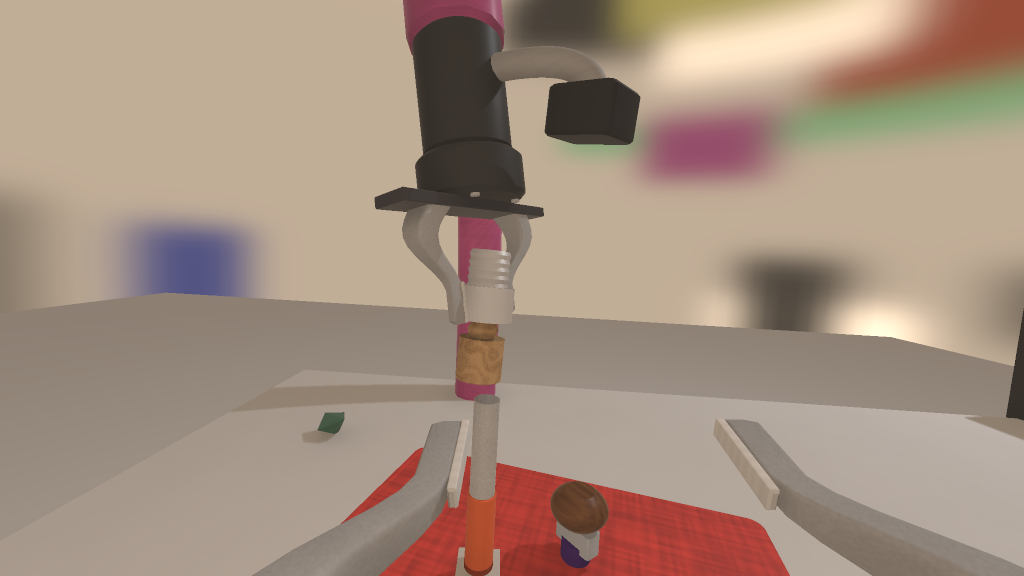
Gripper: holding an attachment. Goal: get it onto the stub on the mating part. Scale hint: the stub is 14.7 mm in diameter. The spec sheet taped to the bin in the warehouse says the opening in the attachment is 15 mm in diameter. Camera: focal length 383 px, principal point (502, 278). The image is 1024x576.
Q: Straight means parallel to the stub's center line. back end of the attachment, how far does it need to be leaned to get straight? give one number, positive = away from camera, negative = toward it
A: -4°
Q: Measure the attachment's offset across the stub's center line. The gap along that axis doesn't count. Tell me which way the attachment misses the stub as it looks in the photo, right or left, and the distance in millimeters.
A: Left, 5.7 millimeters
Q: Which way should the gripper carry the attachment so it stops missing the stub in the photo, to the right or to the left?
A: It should carry it to the right.
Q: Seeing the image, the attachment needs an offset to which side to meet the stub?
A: The right
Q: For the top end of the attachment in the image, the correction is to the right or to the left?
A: left
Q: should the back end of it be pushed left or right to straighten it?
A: left
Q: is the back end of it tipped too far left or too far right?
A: right
